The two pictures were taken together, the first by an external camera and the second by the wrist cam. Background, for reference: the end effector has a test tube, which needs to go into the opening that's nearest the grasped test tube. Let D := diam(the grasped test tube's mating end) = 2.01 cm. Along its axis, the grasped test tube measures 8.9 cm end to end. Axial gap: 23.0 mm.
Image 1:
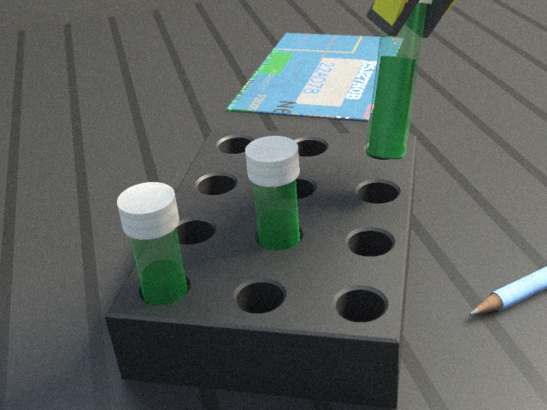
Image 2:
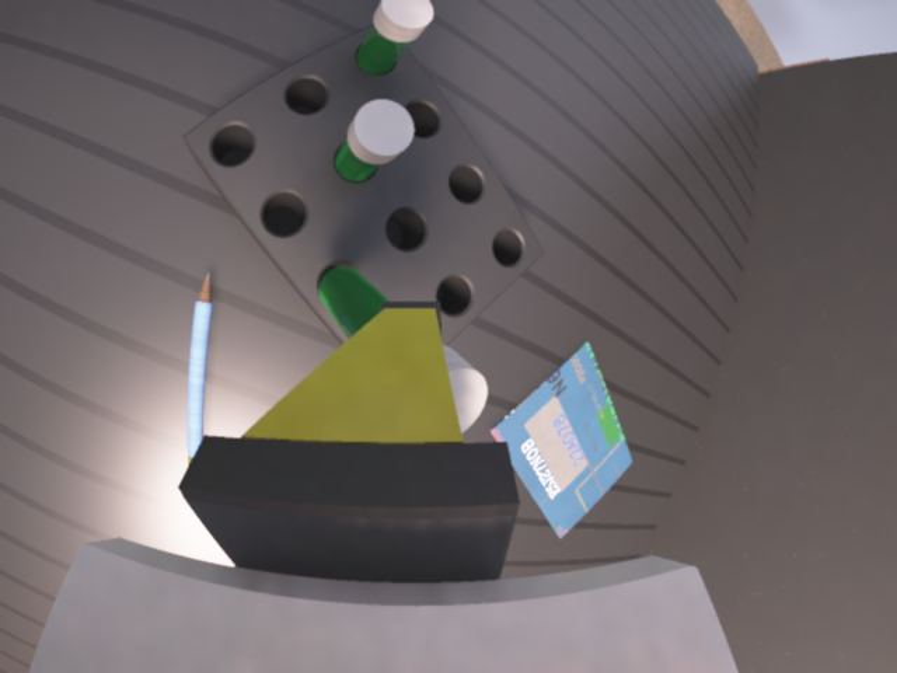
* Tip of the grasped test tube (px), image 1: (384, 155)
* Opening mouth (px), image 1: (377, 190)
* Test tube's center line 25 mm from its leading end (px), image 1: (391, 106)
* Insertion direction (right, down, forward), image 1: [0.07, 0.83, 0.56]
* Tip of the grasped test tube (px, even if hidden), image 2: (340, 287)
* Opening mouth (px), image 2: (340, 284)
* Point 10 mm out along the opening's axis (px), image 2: (344, 284)
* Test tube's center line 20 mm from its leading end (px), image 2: (356, 305)
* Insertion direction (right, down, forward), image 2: [-0.44, -0.13, 0.89]
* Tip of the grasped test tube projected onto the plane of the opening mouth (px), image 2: (332, 286)
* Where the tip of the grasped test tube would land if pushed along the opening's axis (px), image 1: (384, 193)

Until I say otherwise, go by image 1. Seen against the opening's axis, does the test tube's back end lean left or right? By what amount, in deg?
7 degrees right

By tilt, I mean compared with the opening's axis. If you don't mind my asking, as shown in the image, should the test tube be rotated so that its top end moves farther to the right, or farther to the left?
Its top end should move 7° farther to the left.

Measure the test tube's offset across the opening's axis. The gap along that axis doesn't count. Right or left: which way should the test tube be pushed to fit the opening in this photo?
It should be pushed to the left.

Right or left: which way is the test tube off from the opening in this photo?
It's off to the right.

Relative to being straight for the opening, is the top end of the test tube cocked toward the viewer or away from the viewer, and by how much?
Away from the viewer, 20°

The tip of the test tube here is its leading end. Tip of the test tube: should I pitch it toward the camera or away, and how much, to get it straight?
Away, 20°

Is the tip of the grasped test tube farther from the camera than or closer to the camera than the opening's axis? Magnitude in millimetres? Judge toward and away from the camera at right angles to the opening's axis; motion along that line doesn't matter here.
2.1 mm closer

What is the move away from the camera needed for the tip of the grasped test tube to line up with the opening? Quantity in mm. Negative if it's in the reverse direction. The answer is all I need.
+2.1
